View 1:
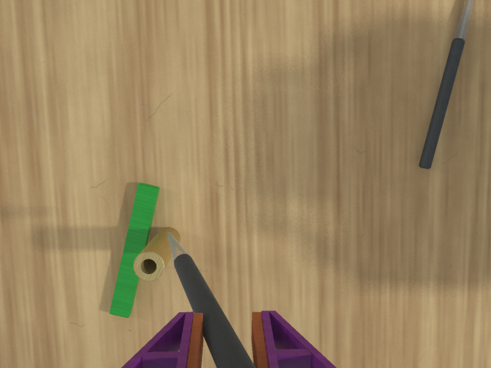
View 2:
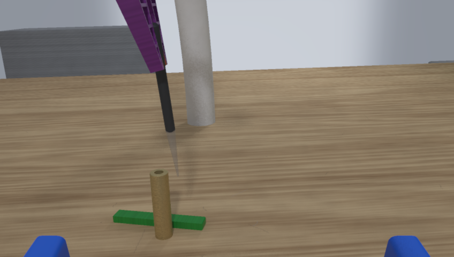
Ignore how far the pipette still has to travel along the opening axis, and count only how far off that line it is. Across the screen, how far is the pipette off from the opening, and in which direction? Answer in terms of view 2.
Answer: 13.9 mm to the right
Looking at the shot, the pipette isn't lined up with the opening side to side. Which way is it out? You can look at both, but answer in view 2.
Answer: Right
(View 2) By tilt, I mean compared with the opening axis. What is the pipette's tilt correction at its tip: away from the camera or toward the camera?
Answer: The tip needs 16° toward the camera.
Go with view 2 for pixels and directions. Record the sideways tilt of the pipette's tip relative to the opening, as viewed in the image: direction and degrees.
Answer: Right, 5°
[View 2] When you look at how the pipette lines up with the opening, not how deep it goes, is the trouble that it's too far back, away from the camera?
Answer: No
